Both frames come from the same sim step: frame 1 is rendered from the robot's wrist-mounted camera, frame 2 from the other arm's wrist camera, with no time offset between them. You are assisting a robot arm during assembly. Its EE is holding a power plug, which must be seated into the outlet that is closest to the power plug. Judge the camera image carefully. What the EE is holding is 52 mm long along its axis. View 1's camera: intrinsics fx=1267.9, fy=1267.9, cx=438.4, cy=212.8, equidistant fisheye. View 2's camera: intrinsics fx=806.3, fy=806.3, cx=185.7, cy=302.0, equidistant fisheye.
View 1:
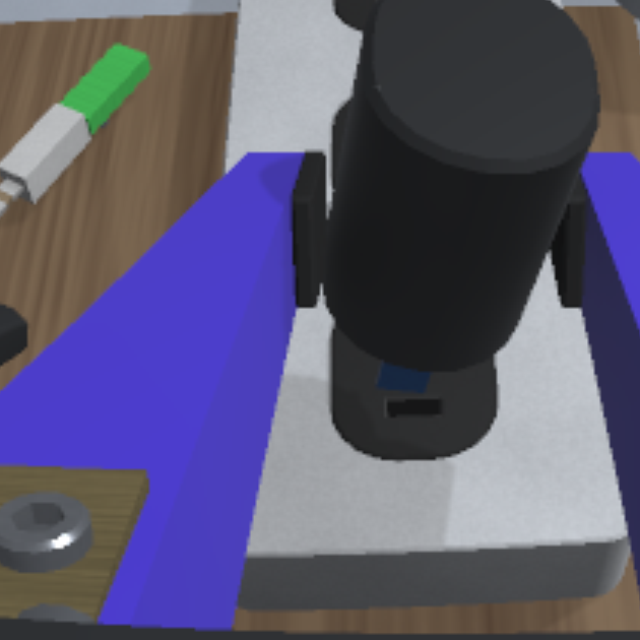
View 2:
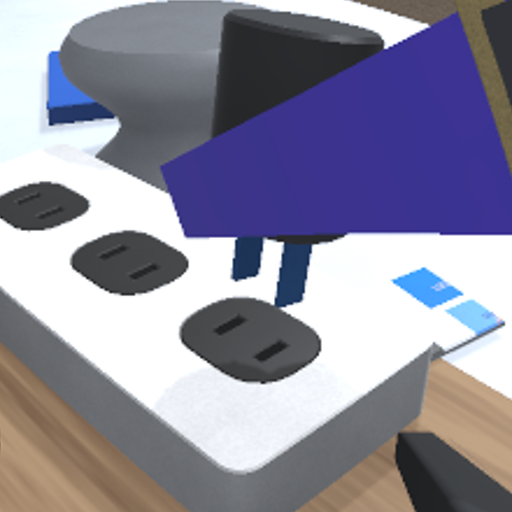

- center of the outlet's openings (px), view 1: (412, 368)
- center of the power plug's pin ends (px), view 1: (400, 346)
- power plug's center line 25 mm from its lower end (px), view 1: (435, 228)
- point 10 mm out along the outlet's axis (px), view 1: (410, 329)
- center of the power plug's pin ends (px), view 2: (266, 291)
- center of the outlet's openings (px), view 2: (249, 337)
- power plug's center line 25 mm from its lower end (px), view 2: (284, 169)
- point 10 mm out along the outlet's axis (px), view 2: (249, 297)
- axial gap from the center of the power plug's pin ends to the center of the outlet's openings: 15 mm
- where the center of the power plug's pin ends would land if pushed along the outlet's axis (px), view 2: (265, 353)
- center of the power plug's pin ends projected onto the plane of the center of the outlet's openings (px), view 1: (403, 406)

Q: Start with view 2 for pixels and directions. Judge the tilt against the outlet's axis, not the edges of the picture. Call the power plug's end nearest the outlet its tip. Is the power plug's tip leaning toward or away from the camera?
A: It's leaning toward the camera.

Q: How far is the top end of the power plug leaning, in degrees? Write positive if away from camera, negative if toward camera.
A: +7°

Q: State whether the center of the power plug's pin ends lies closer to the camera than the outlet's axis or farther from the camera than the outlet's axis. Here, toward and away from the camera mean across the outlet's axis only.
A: closer

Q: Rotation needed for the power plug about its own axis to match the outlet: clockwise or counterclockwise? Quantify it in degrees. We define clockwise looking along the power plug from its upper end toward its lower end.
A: 3° counterclockwise

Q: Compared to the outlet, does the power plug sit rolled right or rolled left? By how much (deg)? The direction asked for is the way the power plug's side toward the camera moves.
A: 3° left
